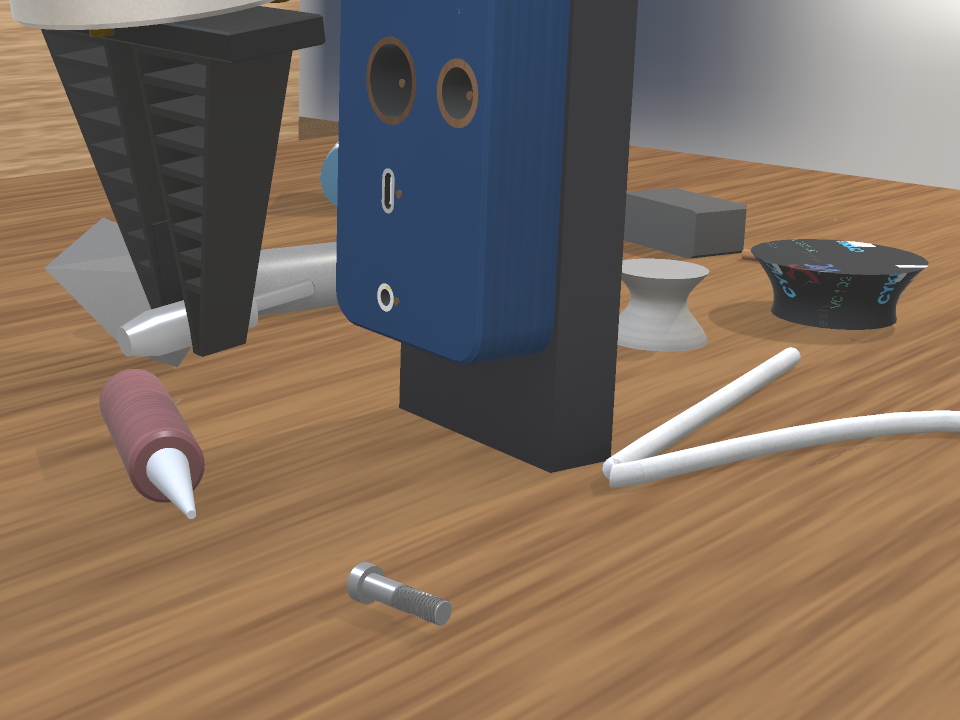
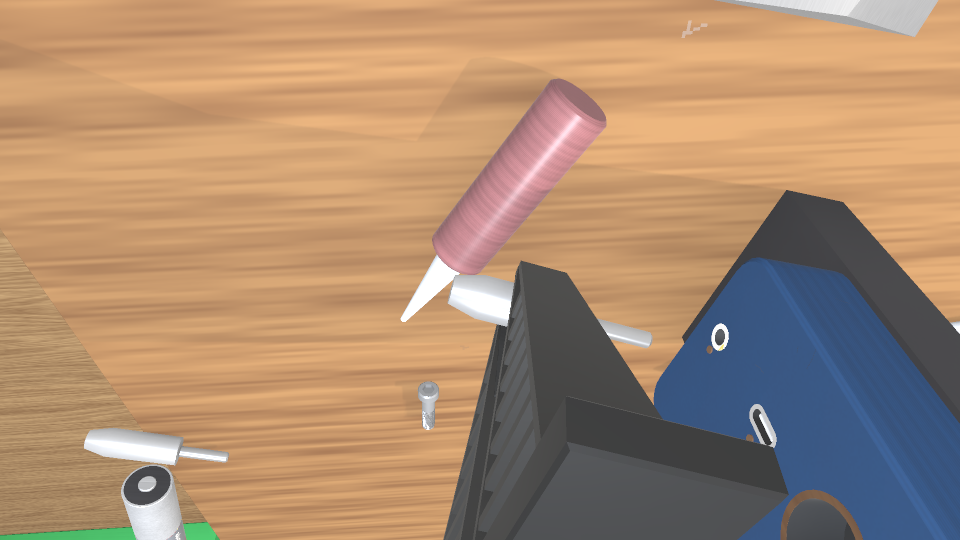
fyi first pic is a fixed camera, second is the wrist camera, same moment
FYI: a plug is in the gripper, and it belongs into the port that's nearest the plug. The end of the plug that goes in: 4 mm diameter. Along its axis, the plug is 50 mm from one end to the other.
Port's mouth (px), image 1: x=385, y=297
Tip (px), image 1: x=311, y=286
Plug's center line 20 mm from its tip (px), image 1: x=238, y=307
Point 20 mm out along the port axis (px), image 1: x=316, y=306
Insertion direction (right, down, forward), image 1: [0.79, -0.13, 0.60]
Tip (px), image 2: x=650, y=340
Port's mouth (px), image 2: x=719, y=337
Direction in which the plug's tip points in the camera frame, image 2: [0.96, 0.25, 0.09]
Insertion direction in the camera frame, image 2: [0.96, 0.16, 0.21]
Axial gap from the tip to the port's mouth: 21.3 mm
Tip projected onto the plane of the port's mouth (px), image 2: x=727, y=351
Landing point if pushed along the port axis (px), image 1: x=385, y=277

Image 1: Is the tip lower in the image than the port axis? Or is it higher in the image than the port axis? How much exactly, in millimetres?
4.9 mm higher

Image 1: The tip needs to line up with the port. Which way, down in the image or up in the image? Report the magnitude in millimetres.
4.9 mm down

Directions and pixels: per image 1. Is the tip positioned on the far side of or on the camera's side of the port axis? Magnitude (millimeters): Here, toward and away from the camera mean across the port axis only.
1.1 mm to the camera's side

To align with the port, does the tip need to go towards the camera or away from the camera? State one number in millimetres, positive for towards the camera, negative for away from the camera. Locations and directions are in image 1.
-1.1

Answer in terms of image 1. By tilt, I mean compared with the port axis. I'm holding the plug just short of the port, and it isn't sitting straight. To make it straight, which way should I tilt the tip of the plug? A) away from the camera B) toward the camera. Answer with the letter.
A

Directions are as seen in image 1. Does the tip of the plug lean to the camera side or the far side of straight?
It leans to the camera side, by 2.3°.
